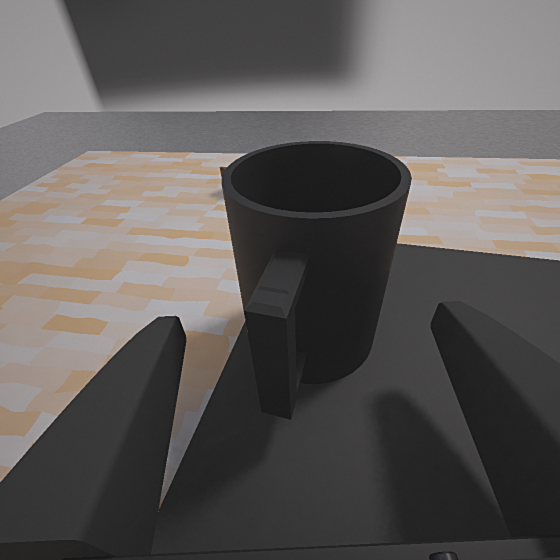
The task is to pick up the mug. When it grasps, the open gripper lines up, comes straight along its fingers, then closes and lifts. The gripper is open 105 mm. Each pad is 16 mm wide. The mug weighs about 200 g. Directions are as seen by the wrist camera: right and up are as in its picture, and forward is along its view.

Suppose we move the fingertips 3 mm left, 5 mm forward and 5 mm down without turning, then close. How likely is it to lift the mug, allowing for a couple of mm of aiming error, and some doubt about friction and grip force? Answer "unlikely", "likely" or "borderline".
likely
